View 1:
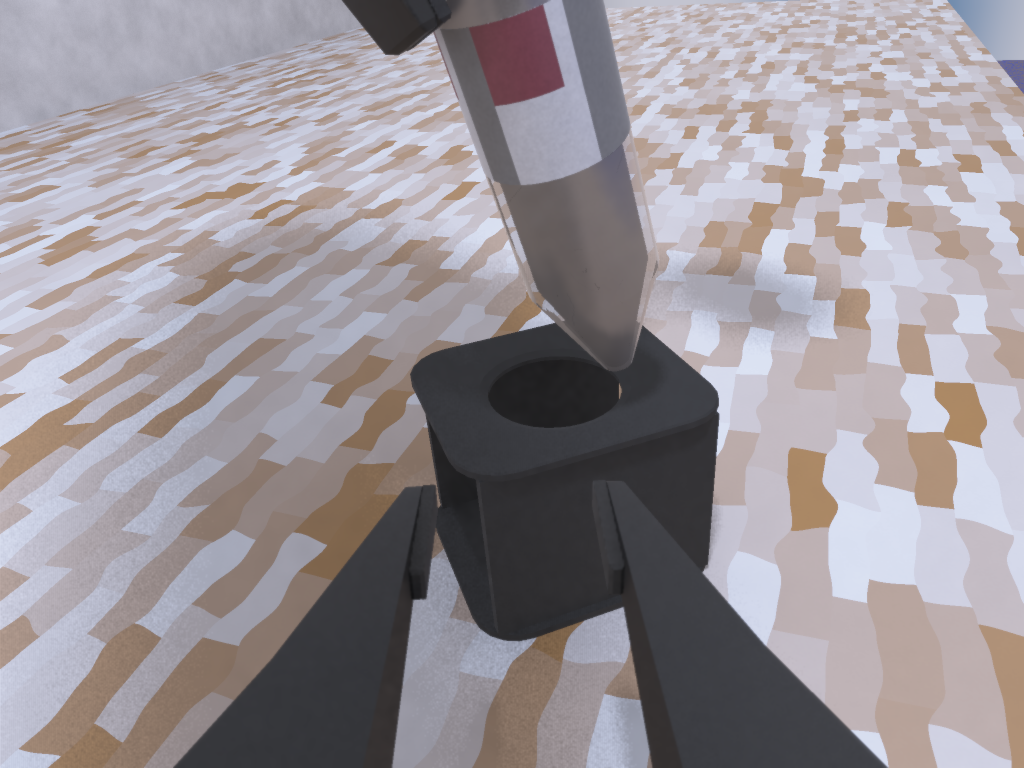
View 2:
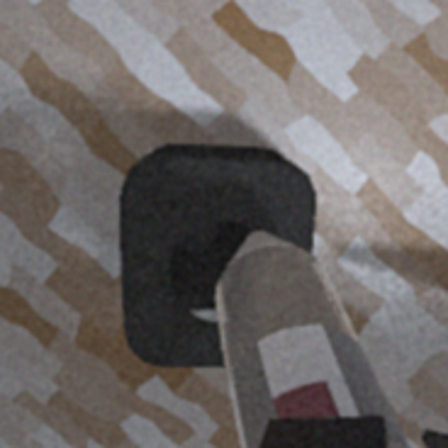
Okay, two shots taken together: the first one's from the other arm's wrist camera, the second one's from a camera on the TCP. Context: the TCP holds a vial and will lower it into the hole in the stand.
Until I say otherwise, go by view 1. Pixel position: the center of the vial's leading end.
[617, 360]
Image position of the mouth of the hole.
[554, 385]
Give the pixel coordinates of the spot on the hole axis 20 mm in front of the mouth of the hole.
[549, 304]
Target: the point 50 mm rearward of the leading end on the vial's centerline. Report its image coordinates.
[554, 144]
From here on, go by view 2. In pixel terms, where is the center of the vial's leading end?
[258, 242]
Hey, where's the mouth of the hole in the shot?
[222, 274]
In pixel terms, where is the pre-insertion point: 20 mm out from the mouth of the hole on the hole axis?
[224, 300]
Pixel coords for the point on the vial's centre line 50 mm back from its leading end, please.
[300, 380]
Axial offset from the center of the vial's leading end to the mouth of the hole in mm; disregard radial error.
7.9 mm
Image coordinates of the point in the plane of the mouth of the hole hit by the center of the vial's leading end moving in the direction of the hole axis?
[256, 234]
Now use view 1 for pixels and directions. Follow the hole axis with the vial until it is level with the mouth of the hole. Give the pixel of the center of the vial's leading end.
[617, 392]
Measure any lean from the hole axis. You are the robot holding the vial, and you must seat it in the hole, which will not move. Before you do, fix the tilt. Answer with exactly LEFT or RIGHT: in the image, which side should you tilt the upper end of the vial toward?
RIGHT
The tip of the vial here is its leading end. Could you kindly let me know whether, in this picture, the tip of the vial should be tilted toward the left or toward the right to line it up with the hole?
The tip should be tilted toward the left.
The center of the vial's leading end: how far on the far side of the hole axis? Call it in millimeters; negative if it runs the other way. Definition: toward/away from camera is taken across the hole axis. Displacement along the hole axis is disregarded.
-3.5
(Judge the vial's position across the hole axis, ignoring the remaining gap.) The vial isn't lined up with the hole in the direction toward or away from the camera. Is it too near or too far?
Too near
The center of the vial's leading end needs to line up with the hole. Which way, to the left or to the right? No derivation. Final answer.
left
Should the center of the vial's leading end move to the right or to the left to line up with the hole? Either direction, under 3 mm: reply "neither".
left
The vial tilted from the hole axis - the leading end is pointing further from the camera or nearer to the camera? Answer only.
further
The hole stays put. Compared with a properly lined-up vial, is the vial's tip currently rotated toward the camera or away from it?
The tip is rotated 10° away from the camera.
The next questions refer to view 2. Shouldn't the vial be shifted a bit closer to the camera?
No
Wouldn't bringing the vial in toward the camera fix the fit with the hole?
No
